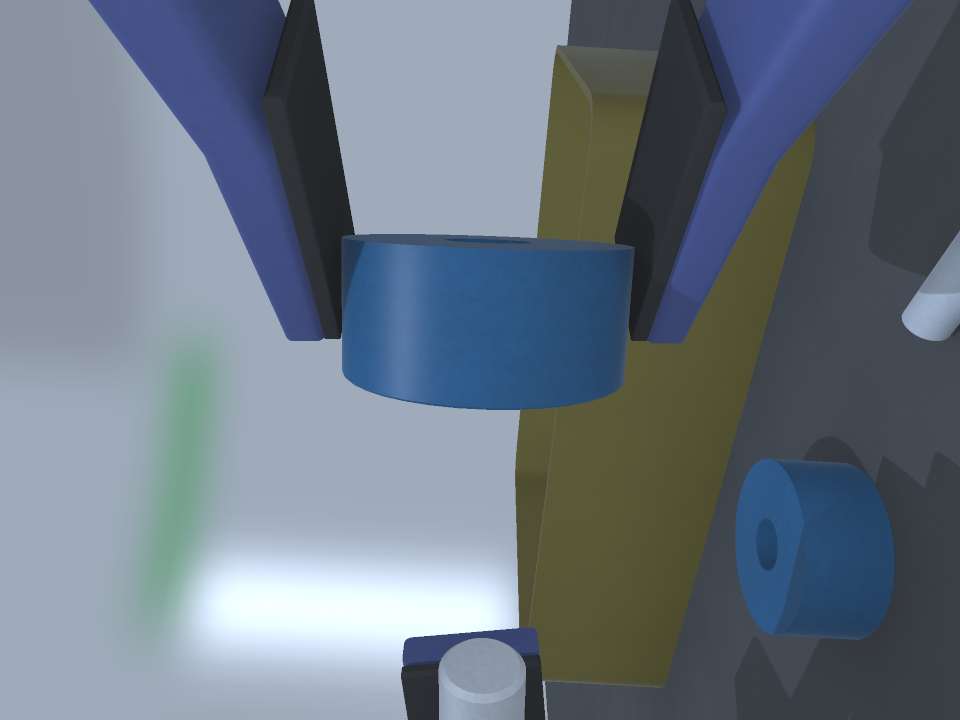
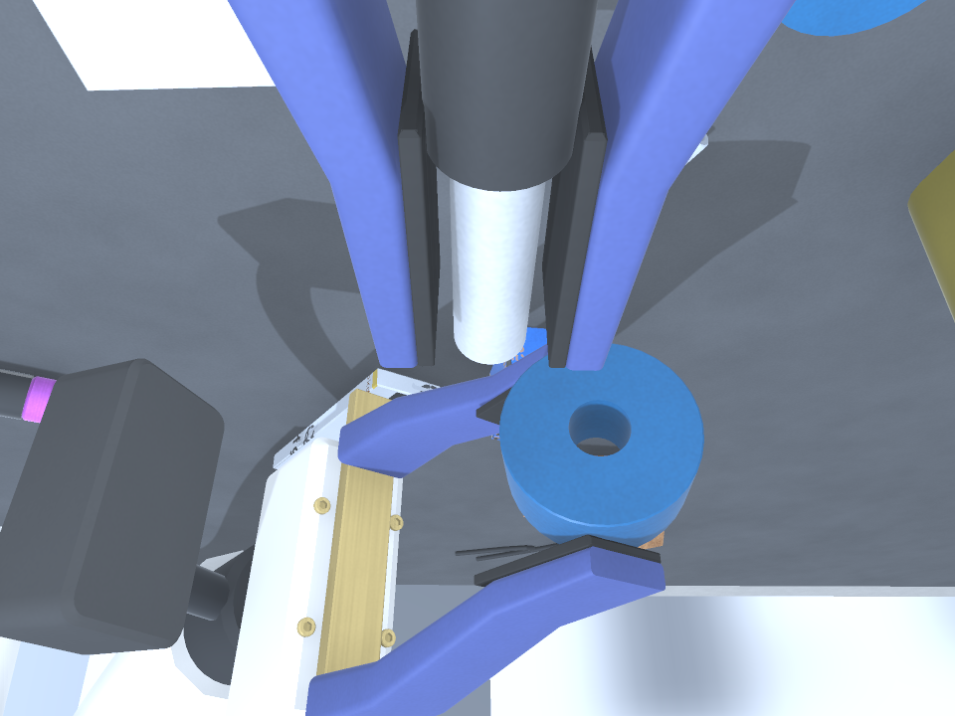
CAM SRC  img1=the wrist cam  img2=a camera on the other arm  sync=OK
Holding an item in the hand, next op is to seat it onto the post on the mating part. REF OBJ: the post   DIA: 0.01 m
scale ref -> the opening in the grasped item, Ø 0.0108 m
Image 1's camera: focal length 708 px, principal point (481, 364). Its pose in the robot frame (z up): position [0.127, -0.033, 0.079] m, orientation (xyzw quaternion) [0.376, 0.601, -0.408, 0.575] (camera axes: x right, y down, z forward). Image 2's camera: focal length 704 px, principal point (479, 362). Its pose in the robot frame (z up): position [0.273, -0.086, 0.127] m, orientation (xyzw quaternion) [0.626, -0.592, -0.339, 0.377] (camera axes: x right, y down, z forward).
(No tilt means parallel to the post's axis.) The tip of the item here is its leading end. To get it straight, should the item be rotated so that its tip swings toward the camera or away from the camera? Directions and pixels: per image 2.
Away from the camera

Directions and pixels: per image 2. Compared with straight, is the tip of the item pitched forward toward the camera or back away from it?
The tip is pitched forward toward the camera.

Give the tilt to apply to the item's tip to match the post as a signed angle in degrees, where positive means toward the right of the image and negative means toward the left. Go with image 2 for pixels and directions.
+7°

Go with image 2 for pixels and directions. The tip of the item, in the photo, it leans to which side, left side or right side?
left
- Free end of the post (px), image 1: (482, 664)
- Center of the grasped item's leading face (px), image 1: (483, 372)
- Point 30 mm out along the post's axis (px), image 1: (486, 424)
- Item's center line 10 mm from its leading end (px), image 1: (486, 293)
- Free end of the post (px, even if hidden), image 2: (489, 336)
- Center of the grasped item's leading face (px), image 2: (599, 427)
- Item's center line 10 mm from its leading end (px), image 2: (597, 450)
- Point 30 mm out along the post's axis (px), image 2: (485, 430)
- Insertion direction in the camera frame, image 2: [0.01, -0.52, -0.85]
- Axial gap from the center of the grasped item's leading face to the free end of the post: 28 mm
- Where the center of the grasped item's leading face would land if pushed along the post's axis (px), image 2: (632, 337)
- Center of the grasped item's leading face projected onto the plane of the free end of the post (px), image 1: (480, 560)

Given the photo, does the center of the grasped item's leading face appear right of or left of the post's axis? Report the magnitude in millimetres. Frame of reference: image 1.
0 mm
